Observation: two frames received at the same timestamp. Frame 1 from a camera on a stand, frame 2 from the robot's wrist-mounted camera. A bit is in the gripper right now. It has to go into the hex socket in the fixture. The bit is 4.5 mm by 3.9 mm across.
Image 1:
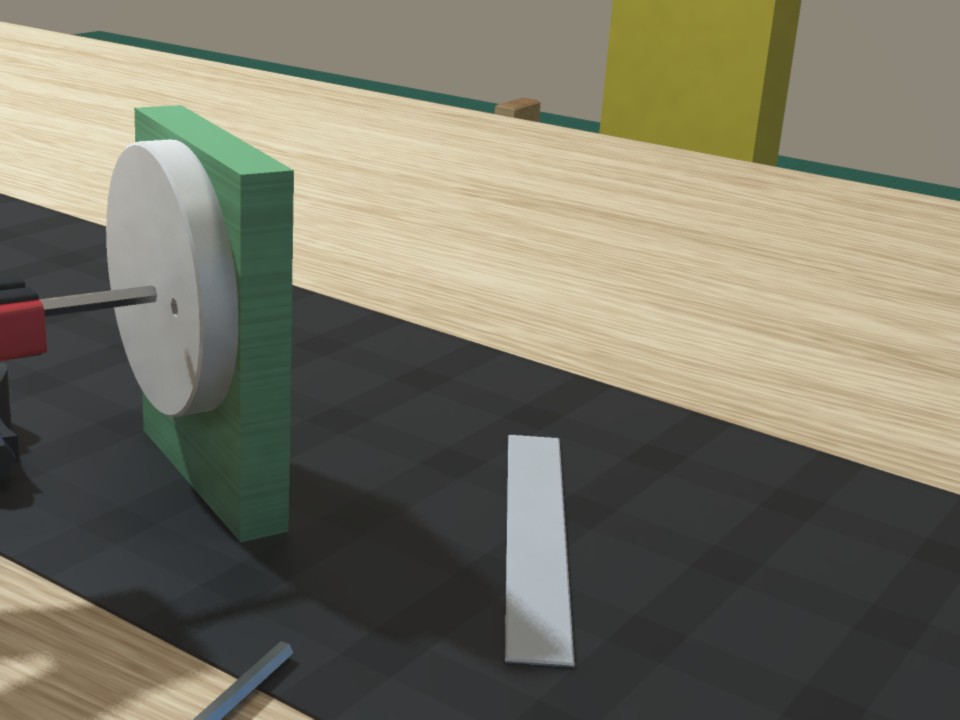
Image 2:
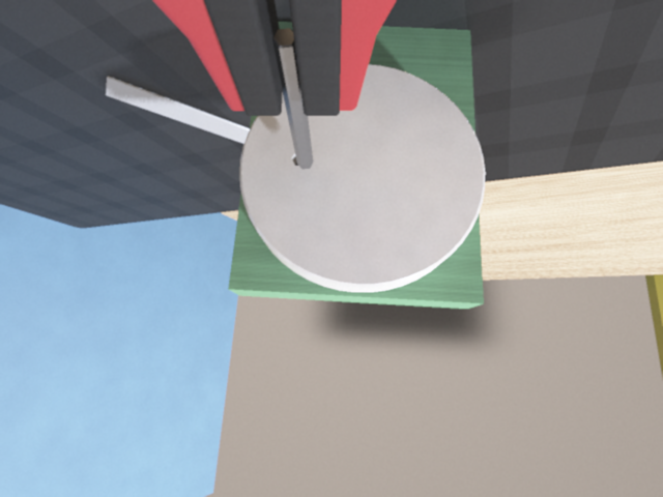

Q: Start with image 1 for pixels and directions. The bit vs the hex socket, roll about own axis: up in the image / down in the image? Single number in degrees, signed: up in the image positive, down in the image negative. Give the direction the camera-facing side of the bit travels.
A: 10.3
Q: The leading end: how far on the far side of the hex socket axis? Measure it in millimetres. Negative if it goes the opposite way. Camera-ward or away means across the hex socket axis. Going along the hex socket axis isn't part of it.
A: 0.7
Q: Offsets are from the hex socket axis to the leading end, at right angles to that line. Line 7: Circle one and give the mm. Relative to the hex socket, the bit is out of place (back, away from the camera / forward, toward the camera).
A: Back, away from the camera, 0.7 mm
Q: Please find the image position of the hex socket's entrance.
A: (174, 307)
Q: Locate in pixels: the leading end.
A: (154, 293)
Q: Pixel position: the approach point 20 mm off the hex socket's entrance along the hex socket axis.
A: (95, 318)
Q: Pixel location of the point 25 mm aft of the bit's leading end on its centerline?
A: (54, 306)
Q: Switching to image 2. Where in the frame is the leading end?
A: (305, 163)
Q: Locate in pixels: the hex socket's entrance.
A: (300, 158)
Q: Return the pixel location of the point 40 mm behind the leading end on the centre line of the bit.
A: (287, 54)
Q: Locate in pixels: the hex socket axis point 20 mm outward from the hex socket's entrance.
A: (292, 118)
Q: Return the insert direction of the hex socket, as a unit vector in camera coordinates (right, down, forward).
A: [0.00, 0.27, 0.96]
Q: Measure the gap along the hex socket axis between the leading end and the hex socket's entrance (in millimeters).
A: 4.3 mm
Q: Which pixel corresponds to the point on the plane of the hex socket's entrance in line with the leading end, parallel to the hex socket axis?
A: (306, 170)
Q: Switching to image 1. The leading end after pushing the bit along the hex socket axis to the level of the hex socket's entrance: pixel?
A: (171, 291)
